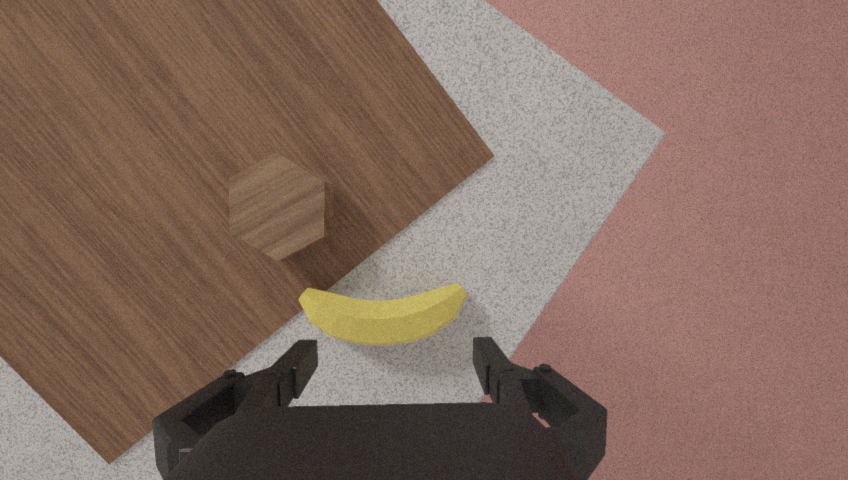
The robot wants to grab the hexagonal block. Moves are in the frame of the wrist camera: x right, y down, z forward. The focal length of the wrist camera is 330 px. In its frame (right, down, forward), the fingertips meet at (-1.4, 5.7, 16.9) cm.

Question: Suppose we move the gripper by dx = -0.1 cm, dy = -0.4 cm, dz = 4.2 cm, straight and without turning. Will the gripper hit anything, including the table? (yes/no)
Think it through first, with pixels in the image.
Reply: Path of the gripper's tip: (395, 351) to (399, 322)
Height above the table: 5.8 cm to 1.6 cm
After 3.3 cm, a finger hits the banana at (333, 335).
Answer: yes

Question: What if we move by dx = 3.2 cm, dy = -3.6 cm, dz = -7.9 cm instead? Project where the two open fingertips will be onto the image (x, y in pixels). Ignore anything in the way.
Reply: (344, 319) and (631, 315)

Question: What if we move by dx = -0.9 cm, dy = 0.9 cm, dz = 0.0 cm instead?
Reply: (299, 371) and (454, 368)

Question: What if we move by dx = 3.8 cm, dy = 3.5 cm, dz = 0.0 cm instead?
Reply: (392, 420) and (546, 417)

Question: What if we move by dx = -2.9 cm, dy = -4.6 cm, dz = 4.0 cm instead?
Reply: (292, 258) and (418, 256)

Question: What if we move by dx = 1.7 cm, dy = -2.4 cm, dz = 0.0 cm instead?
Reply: (352, 305) and (506, 303)

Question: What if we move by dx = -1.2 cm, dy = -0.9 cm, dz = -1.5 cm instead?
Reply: (282, 343) and (452, 341)

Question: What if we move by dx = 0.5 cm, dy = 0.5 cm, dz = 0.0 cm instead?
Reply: (328, 362) and (483, 359)
